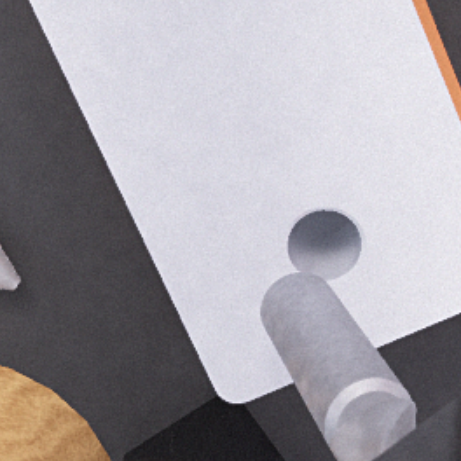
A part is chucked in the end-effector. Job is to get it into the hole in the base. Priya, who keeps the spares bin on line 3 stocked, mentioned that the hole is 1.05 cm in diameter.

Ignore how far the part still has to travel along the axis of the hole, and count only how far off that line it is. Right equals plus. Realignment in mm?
4.4 mm
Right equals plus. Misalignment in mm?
-4.4 mm
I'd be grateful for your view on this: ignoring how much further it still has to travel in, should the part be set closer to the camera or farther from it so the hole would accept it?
closer
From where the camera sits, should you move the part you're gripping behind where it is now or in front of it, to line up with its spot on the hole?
In front
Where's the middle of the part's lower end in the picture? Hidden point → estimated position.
[296, 306]
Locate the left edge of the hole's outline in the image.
[287, 250]
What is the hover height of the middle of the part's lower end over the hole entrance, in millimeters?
11.7 mm
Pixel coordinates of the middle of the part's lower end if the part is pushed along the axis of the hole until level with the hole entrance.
[295, 276]
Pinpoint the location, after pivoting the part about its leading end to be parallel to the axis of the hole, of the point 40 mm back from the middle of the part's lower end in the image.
[301, 440]
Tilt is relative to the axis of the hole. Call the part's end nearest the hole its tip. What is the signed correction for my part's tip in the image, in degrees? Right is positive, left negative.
11°
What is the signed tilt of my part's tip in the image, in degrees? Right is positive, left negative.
-11°
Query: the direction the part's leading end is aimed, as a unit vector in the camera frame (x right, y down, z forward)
[-0.33, -0.21, 0.92]
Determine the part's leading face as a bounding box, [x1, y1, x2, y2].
[266, 277, 326, 334]
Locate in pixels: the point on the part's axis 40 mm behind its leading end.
[377, 432]
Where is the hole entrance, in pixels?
[324, 247]
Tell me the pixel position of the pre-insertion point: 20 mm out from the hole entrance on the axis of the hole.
[329, 296]
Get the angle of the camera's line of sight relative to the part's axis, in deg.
24°
